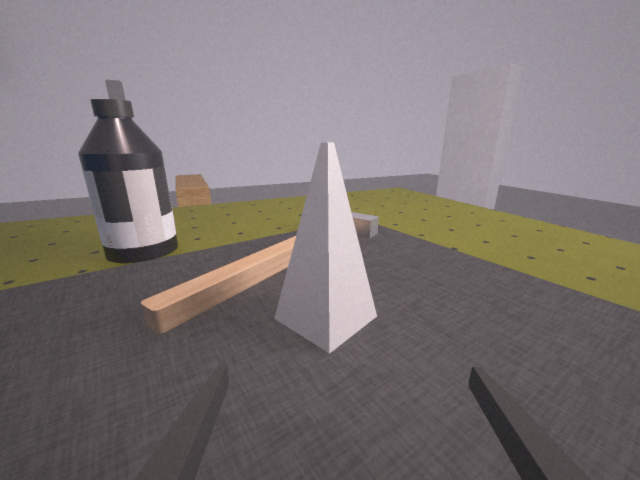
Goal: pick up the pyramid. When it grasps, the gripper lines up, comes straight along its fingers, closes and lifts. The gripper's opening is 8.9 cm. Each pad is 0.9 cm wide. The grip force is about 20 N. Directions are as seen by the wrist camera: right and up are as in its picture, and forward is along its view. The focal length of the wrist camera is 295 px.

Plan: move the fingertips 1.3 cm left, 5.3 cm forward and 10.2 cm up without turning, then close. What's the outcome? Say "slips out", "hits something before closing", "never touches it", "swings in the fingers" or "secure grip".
secure grip
